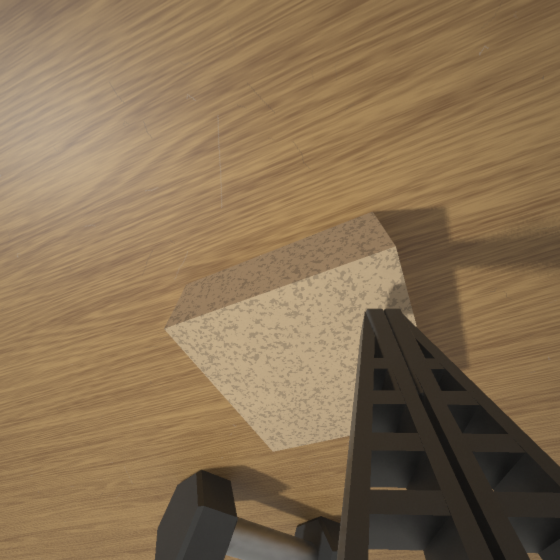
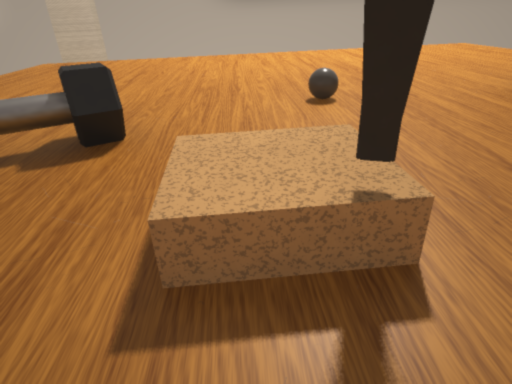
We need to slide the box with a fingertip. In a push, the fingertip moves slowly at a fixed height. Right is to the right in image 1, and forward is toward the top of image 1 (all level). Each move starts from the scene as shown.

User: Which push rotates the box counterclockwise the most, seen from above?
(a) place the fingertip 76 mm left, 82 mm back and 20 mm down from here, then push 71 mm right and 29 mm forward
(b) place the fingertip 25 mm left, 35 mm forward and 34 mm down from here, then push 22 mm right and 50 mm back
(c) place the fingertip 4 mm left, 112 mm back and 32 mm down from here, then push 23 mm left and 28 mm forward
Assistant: (a)

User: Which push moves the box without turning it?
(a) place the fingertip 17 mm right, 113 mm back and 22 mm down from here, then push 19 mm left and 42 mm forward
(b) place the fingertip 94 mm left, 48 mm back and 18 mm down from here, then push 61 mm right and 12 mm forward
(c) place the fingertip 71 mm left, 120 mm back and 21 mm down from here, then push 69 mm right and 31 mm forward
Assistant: (a)

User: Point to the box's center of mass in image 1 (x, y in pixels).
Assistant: [314, 351]

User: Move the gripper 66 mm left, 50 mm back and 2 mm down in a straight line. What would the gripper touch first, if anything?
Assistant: Nothing
